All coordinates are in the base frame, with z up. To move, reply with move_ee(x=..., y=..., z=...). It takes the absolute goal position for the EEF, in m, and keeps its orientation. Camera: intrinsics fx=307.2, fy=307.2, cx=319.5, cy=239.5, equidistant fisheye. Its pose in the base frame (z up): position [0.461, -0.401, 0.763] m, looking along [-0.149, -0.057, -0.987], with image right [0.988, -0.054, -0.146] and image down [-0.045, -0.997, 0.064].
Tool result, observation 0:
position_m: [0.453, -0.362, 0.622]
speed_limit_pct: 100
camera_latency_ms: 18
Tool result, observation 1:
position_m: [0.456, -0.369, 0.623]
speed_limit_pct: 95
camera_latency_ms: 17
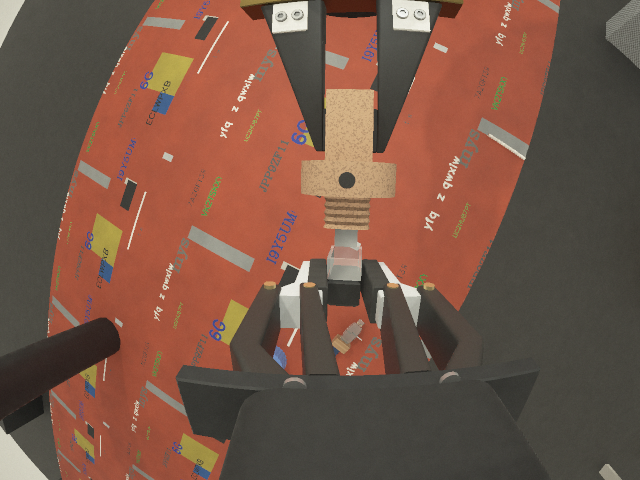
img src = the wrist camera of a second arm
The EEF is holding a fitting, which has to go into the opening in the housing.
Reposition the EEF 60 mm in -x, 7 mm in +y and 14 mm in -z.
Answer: move_ee(x=0.396, y=-0.362, z=0.609)
